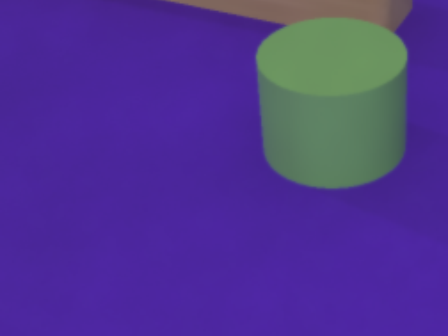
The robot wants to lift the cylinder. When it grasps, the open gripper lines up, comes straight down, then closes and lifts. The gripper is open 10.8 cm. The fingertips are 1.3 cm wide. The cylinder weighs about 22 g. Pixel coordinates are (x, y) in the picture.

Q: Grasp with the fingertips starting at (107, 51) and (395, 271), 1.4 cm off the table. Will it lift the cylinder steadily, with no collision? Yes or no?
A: No
